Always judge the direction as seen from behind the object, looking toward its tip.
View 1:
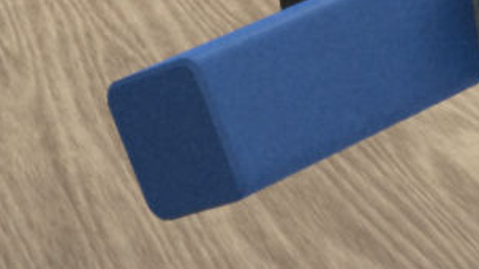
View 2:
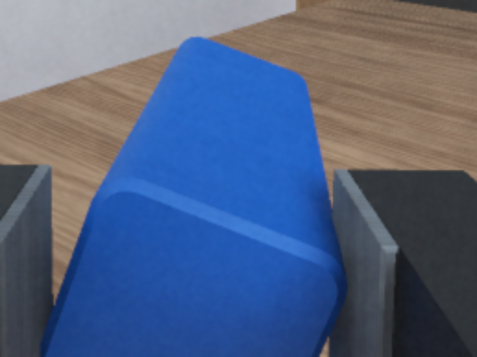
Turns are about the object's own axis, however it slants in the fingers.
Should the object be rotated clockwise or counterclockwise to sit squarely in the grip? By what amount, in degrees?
20° counterclockwise
